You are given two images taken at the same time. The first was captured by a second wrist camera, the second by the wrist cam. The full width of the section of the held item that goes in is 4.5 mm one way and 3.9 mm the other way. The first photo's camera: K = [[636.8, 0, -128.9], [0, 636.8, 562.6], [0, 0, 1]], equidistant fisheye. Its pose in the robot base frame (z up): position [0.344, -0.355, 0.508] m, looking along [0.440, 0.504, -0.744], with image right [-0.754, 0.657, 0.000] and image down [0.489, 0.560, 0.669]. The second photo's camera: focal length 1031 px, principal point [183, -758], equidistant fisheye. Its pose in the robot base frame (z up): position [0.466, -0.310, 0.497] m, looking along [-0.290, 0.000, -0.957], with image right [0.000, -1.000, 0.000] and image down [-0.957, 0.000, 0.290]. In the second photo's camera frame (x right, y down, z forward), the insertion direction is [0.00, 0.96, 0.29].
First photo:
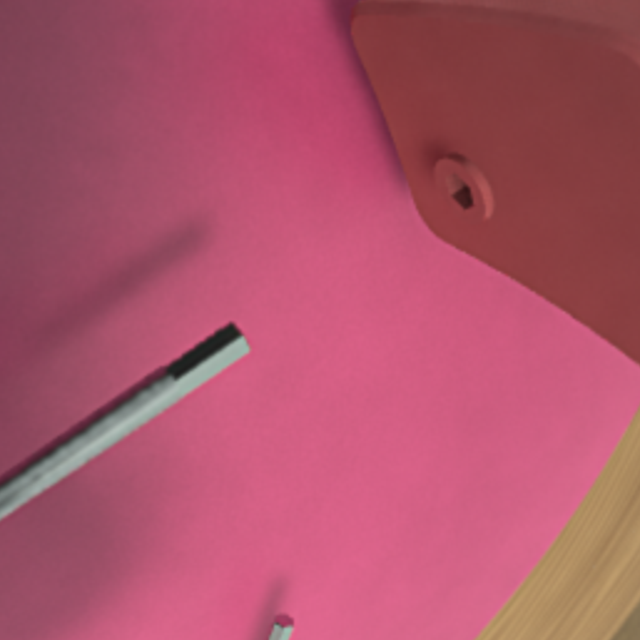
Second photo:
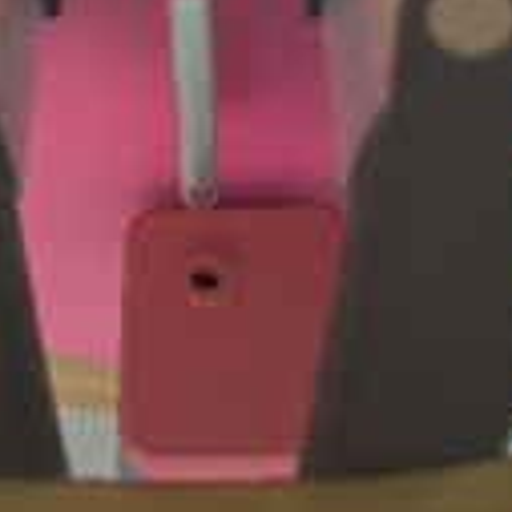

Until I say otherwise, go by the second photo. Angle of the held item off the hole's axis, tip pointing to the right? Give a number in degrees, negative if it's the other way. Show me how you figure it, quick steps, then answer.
Tip at [200, 197]
50 mm back along its center line: [192, 25]
If it were straight, that would be at [207, 24]
The difference has a component of 14.6 px to the left
At about 11.09 px/mm, that's 14.6 / 11.09 = 1.3 mm
Its tail end leans asin(1.3 / 50) = 1° that way, so its tip points to the right
Answer: 1

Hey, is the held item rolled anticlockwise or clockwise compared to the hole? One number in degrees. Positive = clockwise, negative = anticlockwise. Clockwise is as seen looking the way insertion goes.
0

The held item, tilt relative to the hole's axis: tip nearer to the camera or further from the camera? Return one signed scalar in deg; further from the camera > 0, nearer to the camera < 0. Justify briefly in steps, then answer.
Tip at [200, 197]
50 mm back along its center line: [192, 25]
If it were straight, that would be at [207, 24]
The difference has a component of 0.8 px nearer to the camera
At about 8.75 px/mm, that's 0.8 / 8.75 = 0.1 mm
Its tail end leans asin(0.1 / 50) = 0° that way
Answer: 0

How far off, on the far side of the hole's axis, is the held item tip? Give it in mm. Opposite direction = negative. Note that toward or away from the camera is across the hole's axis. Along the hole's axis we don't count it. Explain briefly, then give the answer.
The second photo: tip at [200, 197], hole at [206, 278]
The first photo: tip at [240, 335], hole at [459, 191]
Let g be the gap along the axis, d the offset away from the second photo's camera, and s the offset to the right in the second photo
s ≈ -1.4 mm
In the second photo it looks 11.5 mm out along the axis: 0.27 g + 0.96 d + 0.01 s = 11.5
In the first photo it looks 31.1 mm out along the axis: 0.8 g + 0.47 d - 0.37 s = 31.1
Solving: g = 37.4 mm, d = 1.5 mm
Answer: 1.5
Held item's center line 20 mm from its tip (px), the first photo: [103, 428]
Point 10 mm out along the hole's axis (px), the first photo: [409, 224]
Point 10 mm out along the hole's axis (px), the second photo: [207, 262]
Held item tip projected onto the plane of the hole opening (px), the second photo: [197, 269]
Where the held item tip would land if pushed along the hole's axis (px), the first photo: [452, 197]
